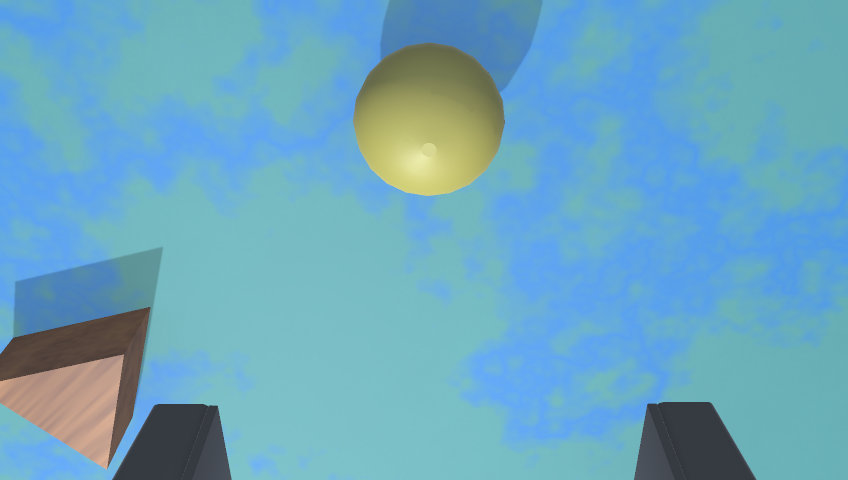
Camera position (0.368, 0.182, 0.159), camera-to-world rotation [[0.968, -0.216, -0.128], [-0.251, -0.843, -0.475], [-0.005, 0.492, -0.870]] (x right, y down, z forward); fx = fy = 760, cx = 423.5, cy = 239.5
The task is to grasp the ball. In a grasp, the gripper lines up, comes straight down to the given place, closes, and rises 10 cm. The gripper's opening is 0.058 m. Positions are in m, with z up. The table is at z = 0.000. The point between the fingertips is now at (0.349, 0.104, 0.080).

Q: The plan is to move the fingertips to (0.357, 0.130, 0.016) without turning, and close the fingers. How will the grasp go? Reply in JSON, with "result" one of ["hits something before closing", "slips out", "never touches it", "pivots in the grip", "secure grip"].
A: {"result": "secure grip"}

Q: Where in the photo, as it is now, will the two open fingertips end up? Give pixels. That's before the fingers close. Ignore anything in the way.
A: (291, 120) and (585, 118)

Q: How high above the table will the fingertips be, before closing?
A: 0.016 m
